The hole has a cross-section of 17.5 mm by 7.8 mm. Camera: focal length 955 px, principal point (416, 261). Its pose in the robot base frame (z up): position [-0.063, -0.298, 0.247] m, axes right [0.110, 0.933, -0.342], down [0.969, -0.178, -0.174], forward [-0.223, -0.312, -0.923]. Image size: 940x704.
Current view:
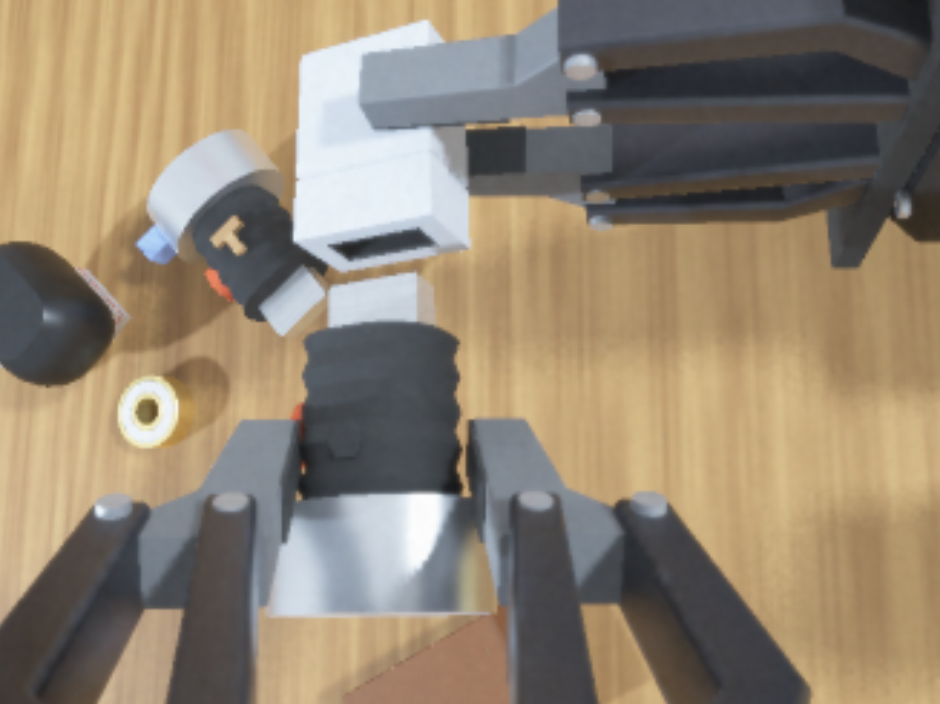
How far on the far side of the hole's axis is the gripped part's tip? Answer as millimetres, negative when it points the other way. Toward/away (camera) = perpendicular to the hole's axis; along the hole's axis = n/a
0
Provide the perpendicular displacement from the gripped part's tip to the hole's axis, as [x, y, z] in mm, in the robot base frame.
[0.0, 0.1, 0.0]
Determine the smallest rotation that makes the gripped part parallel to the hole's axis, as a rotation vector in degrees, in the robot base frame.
[0, 0, 0]
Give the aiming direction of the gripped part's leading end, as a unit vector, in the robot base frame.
[-0.98, 0.04, -0.17]
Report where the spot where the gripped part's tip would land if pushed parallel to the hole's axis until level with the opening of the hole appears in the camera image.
(382, 245)
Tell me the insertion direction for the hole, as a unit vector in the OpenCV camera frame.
[-0.01, -0.93, 0.37]
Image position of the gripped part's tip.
(382, 285)
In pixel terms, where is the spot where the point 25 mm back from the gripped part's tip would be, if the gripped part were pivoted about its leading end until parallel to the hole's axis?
(381, 423)
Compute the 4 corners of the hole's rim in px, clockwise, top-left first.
(330, 245), (416, 229), (434, 244), (350, 259)
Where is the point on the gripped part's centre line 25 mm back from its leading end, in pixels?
(381, 423)
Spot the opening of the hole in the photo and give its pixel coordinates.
(382, 245)
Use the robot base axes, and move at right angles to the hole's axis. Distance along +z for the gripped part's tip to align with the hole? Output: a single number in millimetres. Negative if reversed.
0
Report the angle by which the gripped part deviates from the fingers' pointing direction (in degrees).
57
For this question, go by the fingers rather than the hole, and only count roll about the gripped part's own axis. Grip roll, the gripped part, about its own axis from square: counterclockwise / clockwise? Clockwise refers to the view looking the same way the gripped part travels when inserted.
Counterclockwise
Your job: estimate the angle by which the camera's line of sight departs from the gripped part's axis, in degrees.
70
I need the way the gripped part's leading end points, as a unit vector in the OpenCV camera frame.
[-0.01, -0.93, 0.36]
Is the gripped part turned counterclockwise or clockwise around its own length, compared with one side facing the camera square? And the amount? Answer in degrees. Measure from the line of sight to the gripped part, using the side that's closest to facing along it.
27° counterclockwise
